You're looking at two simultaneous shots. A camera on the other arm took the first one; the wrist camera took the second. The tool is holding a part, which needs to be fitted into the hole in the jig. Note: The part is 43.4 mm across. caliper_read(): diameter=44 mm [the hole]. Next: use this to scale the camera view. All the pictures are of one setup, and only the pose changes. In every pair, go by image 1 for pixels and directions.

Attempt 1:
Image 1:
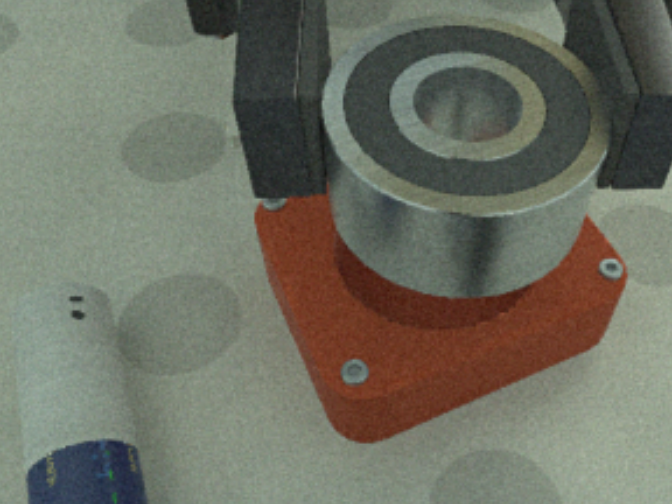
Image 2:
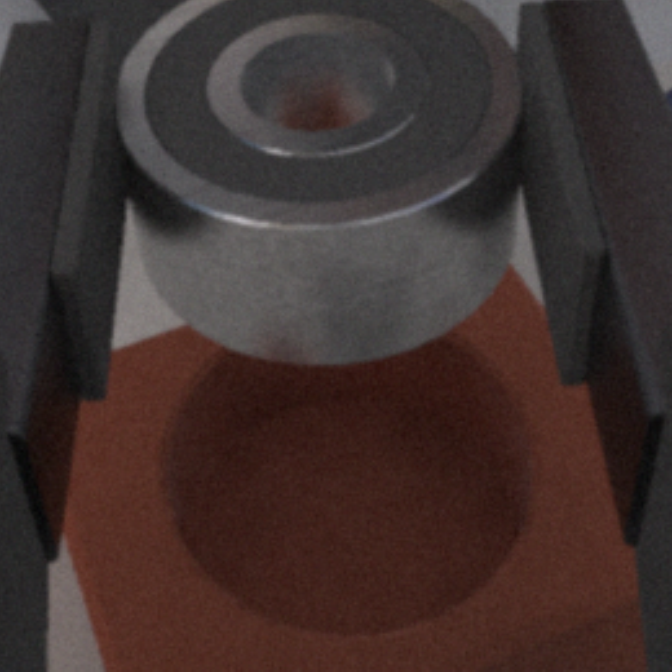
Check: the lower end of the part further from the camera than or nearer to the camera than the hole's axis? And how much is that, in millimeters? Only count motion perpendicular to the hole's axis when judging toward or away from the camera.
12.4 mm nearer
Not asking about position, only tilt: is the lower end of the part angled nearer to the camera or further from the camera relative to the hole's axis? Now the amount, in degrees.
1.2° further
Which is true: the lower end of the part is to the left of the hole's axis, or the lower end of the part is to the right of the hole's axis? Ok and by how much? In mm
2.9 mm right

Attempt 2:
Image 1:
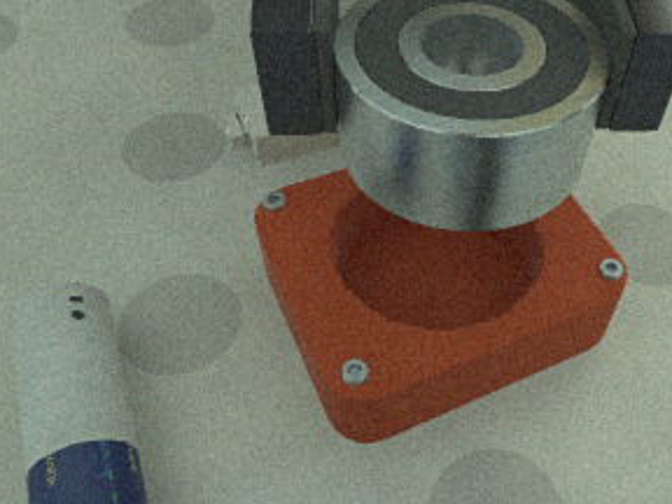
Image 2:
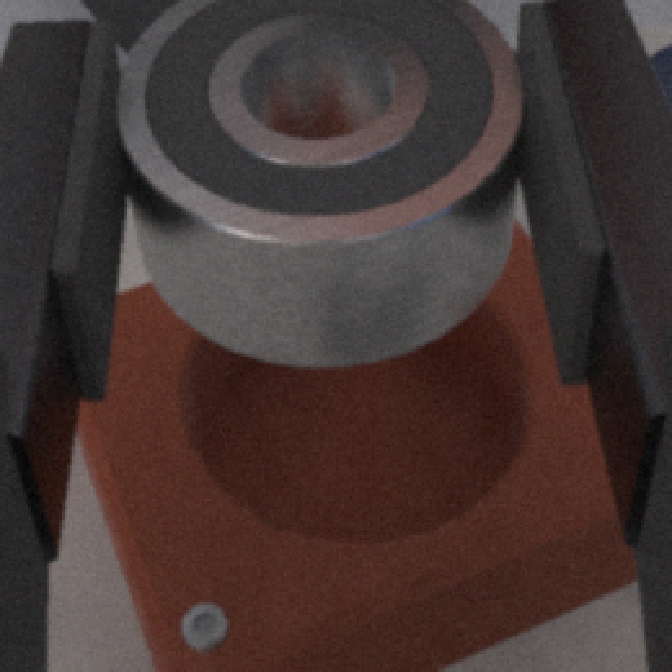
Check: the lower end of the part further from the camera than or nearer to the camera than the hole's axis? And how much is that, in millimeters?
1.5 mm nearer
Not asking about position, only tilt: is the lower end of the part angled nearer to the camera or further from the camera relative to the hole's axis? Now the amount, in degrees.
1.9° nearer
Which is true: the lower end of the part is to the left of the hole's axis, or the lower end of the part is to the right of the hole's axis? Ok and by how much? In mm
3.3 mm right

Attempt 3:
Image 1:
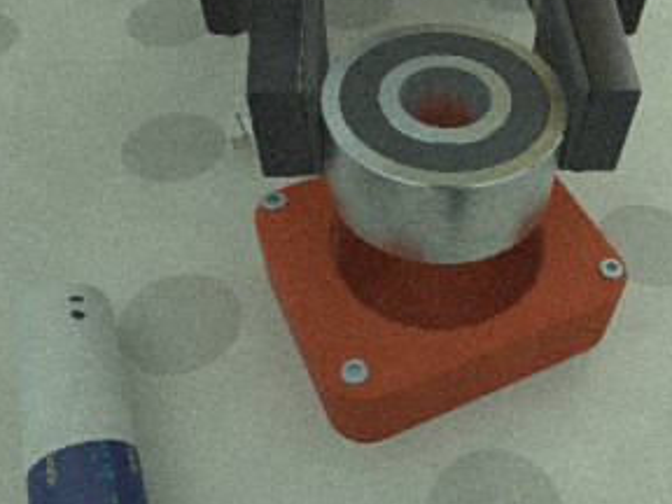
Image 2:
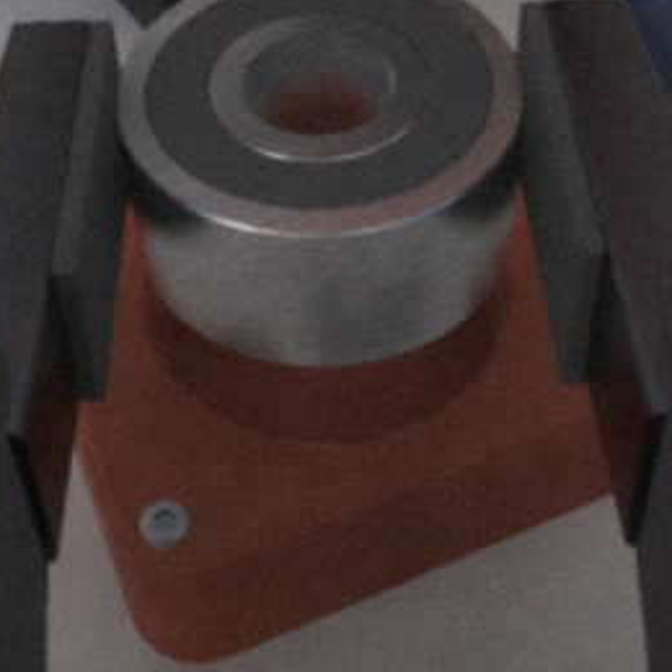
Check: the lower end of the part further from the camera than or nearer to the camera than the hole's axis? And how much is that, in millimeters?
2.6 mm further
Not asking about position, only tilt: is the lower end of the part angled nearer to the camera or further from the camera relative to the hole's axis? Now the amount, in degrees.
0.0°
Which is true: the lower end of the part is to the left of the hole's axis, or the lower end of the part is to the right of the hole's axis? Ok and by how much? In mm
0.5 mm left

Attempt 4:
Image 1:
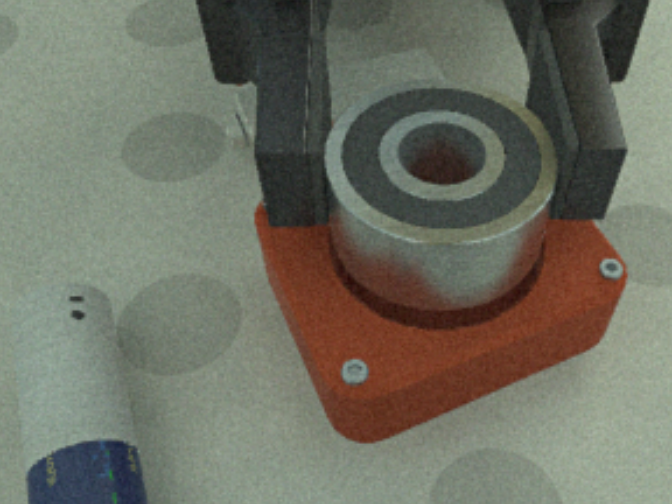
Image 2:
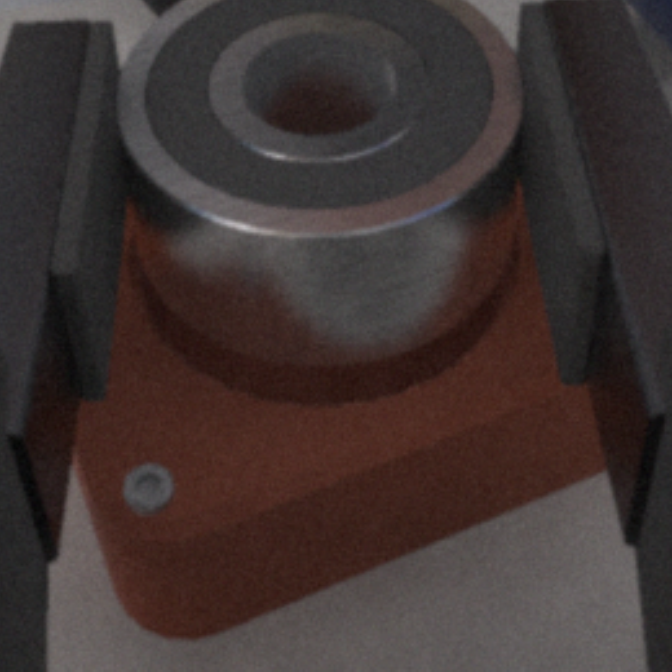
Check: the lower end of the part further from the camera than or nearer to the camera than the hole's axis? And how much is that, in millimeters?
0.1 mm nearer
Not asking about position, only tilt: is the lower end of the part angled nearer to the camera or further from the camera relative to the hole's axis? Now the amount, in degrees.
0.3° nearer
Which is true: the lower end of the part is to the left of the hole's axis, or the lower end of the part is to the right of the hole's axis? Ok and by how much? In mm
0.3 mm left

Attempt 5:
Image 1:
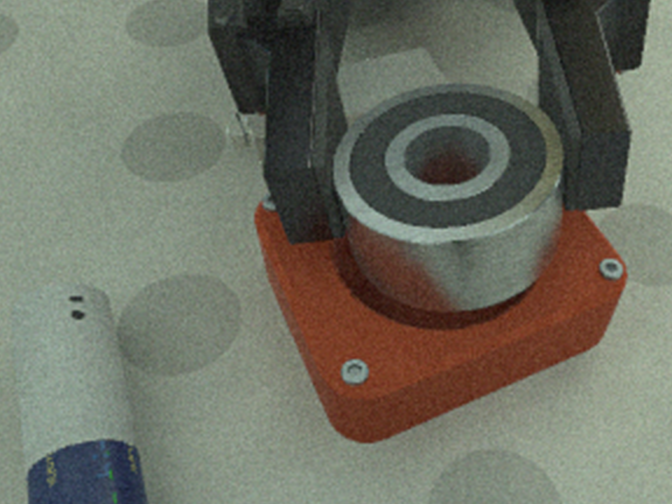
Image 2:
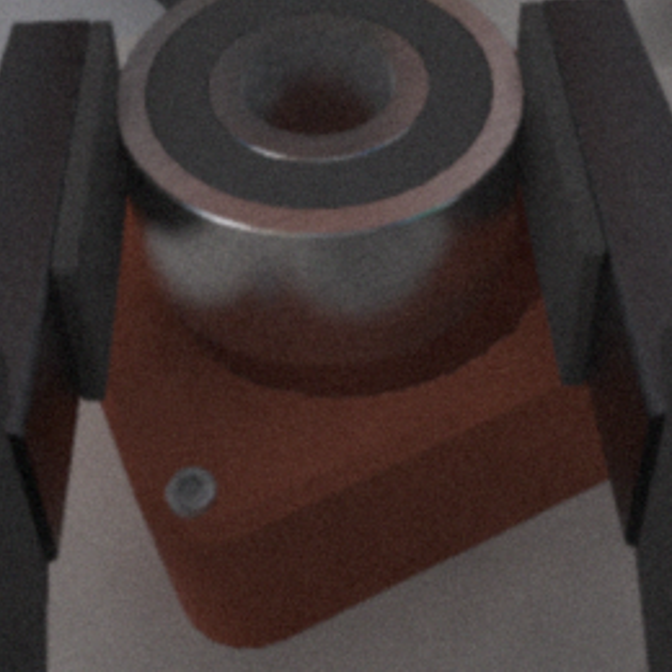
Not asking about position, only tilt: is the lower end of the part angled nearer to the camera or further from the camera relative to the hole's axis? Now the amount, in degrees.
1.5° nearer
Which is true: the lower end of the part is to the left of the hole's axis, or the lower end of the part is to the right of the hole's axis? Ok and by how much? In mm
3.4 mm right

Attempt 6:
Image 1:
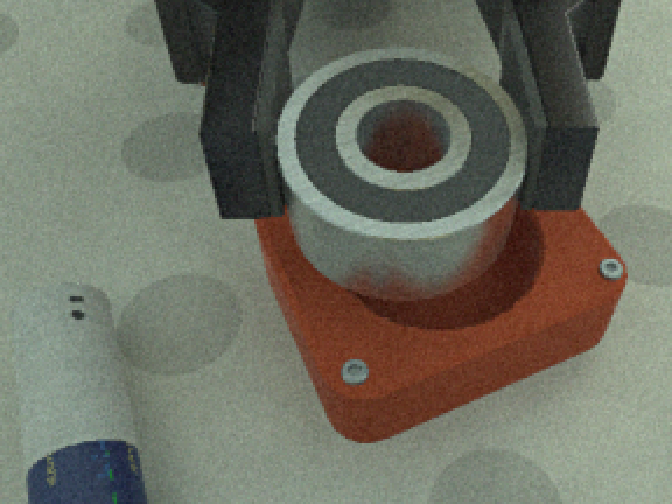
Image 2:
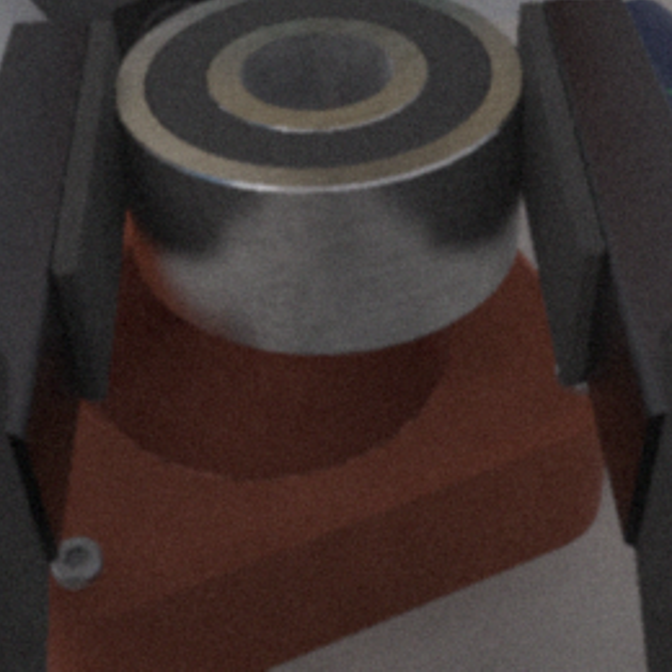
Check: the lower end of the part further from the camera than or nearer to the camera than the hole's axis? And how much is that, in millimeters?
2.2 mm nearer
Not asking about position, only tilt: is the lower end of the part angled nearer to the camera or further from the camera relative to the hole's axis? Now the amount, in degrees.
5.8° further
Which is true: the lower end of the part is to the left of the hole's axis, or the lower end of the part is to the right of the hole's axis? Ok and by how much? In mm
7.5 mm left
